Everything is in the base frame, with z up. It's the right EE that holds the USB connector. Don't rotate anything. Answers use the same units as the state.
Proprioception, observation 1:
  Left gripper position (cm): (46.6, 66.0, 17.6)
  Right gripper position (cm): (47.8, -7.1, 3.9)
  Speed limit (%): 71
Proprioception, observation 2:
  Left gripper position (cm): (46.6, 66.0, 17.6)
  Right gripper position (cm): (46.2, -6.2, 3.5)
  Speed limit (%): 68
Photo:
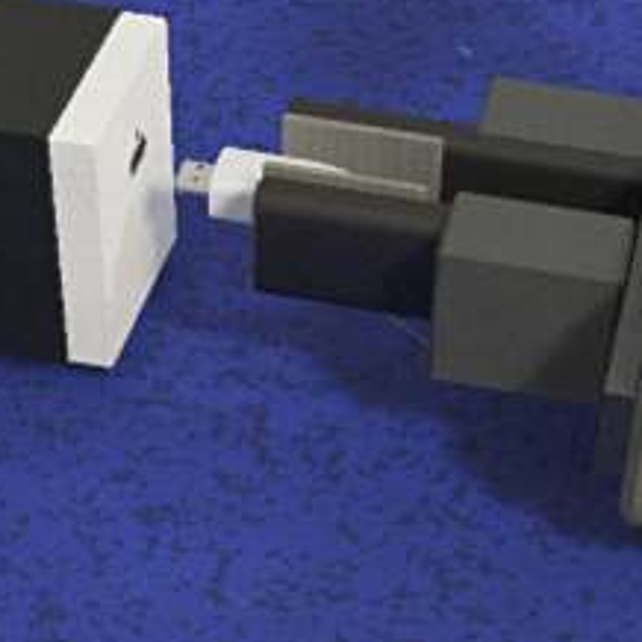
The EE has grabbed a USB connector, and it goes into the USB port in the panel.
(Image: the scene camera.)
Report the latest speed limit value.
68%
